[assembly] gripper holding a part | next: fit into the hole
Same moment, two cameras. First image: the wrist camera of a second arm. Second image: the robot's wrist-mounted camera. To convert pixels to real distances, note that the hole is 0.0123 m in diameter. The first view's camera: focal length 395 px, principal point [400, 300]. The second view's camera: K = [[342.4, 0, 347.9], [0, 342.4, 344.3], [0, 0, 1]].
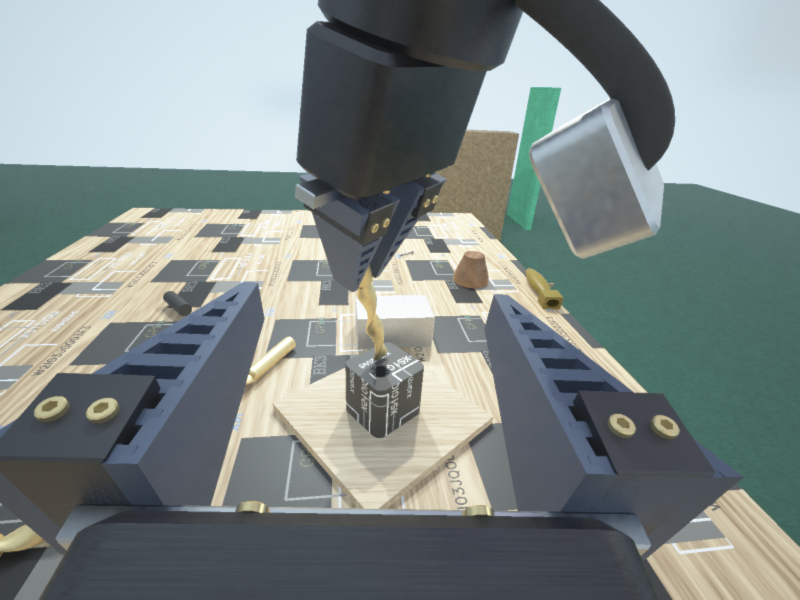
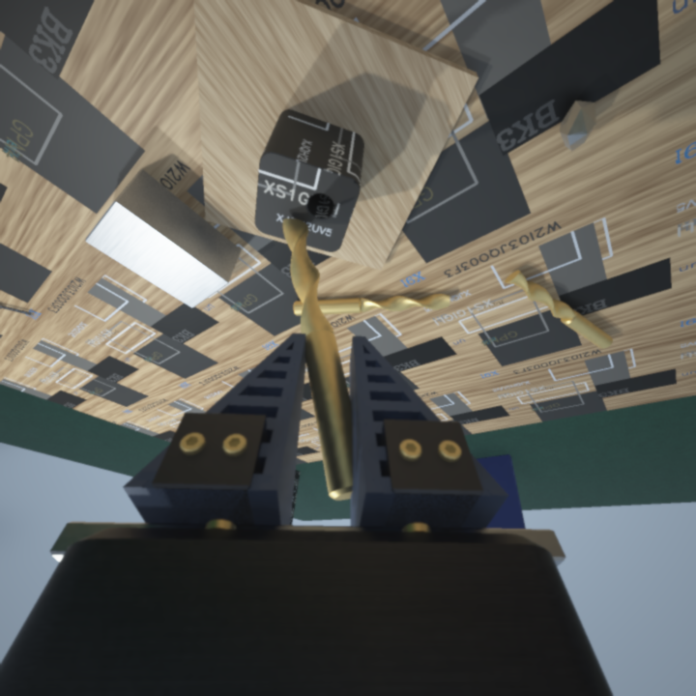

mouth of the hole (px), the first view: [380, 370]
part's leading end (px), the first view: [380, 355]
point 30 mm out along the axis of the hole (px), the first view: [381, 333]
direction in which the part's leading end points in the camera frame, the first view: [0.12, 0.74, 0.66]
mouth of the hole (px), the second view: [320, 207]
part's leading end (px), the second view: [295, 223]
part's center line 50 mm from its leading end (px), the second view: [311, 304]
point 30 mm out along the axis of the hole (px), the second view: [311, 250]
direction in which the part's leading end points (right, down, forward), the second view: [-0.21, -0.81, 0.54]
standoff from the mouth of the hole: 2 mm
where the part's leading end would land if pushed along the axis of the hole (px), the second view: [296, 220]
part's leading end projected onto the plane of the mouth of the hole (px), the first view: [380, 358]
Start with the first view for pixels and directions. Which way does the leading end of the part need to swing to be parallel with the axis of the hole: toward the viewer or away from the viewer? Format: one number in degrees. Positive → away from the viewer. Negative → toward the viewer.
-13
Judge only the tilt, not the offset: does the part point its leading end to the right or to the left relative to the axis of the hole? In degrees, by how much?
right, 10°
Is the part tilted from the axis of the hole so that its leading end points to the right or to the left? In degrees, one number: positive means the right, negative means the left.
+10
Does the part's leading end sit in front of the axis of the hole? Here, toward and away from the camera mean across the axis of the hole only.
no
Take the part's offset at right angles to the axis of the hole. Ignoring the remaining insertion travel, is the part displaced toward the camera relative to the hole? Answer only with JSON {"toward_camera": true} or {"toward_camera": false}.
{"toward_camera": false}
